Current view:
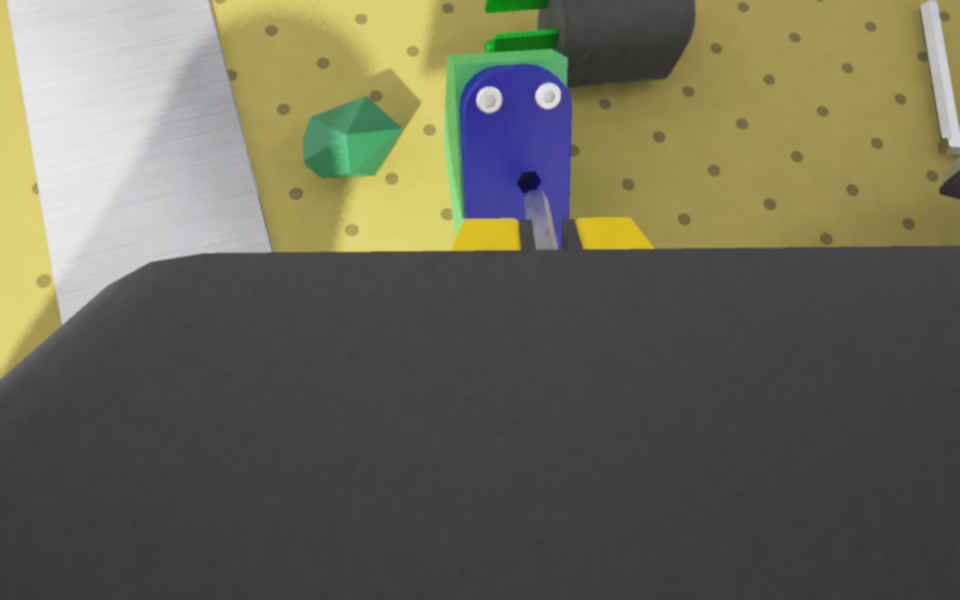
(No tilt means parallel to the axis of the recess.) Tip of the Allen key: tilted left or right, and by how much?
Right by 9°
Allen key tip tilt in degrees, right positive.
9
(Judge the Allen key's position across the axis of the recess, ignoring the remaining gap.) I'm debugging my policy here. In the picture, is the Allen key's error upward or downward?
Downward
